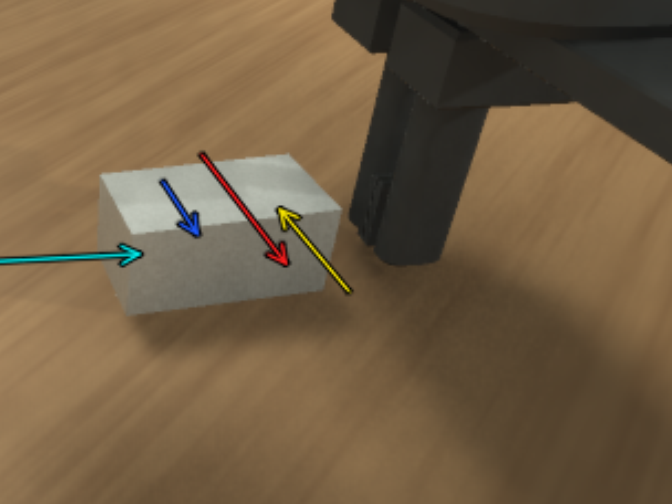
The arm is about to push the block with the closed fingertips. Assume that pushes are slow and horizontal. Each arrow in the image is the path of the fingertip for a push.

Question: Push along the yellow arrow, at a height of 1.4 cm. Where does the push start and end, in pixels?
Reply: From [348, 291] to [280, 209]

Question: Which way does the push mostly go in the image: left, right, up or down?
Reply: up

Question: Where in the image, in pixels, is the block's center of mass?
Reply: [210, 231]

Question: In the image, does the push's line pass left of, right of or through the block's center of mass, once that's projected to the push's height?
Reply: Right of it

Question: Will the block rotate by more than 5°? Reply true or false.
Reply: true
